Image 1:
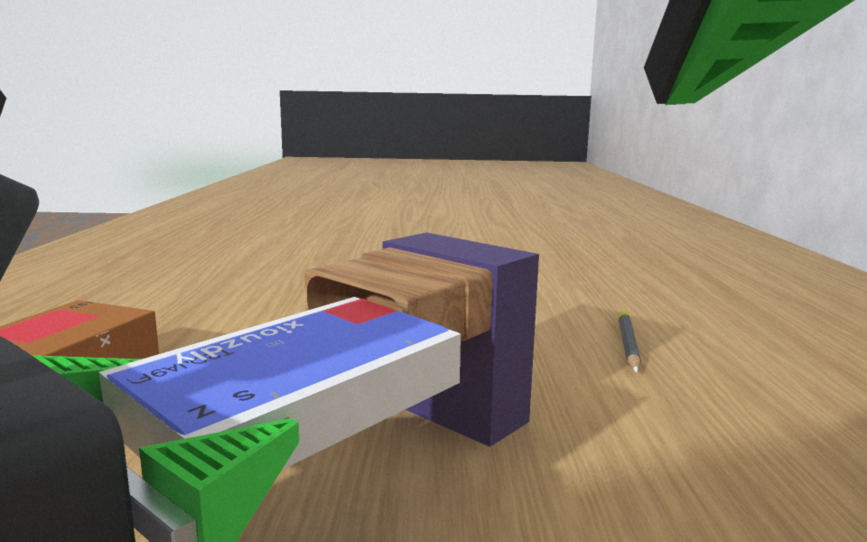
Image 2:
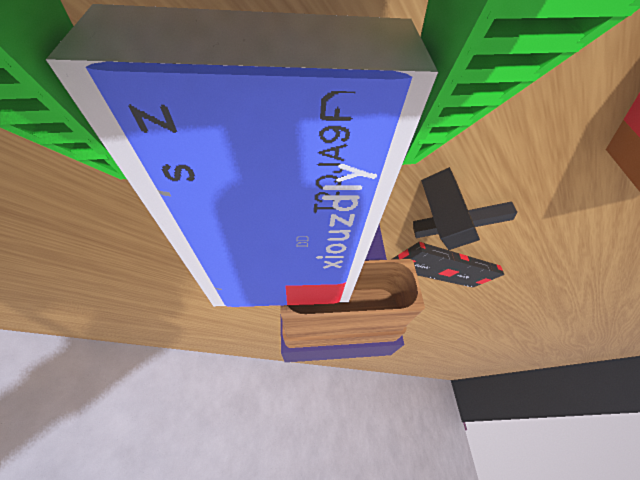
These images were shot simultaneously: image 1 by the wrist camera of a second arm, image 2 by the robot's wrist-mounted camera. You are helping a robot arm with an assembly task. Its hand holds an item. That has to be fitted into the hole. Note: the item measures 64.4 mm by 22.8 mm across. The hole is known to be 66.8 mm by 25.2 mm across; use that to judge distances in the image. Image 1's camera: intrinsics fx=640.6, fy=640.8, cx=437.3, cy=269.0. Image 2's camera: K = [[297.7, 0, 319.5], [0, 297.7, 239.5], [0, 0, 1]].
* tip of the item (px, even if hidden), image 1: (402, 336)
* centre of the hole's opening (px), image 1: (352, 312)
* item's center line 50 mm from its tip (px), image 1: (305, 373)
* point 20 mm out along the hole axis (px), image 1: (317, 322)
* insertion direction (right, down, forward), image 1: [0.66, -0.18, 0.73]
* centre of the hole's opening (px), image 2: (350, 286)
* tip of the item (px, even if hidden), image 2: (283, 283)
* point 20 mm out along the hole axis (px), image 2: (356, 269)
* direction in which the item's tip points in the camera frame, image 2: [-0.06, 0.54, 0.84]
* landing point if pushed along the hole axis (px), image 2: (283, 284)
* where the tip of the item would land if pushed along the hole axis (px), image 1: (404, 335)
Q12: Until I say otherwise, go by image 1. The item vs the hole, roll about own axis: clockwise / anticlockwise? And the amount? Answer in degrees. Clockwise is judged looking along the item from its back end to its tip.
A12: clockwise, 1°
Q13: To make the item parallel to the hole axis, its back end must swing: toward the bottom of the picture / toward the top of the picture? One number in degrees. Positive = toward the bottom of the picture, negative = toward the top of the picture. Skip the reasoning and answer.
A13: -1
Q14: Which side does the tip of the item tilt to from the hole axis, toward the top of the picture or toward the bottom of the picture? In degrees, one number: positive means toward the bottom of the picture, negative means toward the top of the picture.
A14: -1
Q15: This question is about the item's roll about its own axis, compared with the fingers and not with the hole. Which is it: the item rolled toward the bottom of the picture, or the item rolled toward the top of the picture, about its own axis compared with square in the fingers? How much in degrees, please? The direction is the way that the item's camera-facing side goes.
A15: down, 2°
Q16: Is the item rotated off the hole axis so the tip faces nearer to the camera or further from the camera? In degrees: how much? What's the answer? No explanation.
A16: nearer, 2°
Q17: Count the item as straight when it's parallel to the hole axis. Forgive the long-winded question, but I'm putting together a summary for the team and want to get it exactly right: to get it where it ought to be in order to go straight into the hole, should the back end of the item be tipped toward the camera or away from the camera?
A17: Toward
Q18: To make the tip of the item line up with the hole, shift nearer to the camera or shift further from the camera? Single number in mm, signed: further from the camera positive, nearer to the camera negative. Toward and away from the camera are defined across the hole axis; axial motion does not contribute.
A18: +29
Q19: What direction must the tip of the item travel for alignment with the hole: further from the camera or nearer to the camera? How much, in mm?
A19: further, 29 mm
